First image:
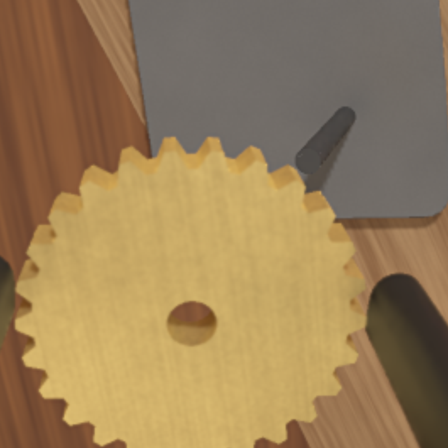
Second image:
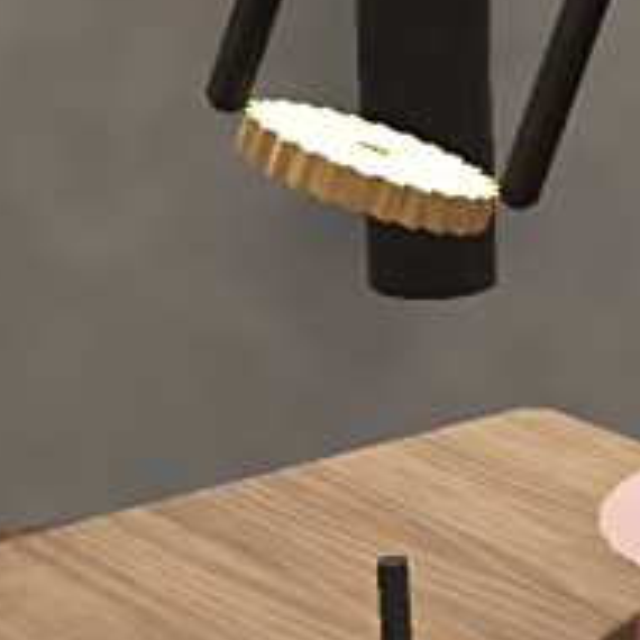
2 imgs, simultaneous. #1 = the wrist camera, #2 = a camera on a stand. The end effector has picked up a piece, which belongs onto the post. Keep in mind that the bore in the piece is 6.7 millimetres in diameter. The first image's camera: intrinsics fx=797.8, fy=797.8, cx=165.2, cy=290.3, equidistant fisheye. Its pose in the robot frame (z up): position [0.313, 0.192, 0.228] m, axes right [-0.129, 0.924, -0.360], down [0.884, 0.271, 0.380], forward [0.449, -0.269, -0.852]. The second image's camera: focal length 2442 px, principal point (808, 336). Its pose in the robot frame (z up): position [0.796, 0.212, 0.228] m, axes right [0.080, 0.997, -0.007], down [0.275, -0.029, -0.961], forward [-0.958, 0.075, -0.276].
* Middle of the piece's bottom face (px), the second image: (362, 185)
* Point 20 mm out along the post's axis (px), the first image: (287, 185)
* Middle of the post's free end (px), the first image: (307, 161)
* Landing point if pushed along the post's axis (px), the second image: (384, 565)
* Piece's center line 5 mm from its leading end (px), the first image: (191, 316)
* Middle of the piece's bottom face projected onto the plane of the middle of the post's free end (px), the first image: (300, 171)
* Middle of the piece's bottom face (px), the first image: (190, 300)
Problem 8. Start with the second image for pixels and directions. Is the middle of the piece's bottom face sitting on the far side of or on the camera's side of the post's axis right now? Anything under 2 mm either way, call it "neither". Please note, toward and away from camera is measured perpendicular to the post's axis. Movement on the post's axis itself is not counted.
Camera's side
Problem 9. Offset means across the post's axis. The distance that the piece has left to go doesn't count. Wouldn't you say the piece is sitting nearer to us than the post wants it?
Yes
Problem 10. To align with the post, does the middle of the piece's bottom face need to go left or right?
Right
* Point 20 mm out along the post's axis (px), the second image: (386, 459)
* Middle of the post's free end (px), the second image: (392, 560)
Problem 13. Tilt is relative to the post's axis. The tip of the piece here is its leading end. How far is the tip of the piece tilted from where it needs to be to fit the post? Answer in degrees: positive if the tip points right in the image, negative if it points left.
-21.4°
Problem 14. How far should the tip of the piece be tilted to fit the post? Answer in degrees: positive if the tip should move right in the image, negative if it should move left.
+21.4°
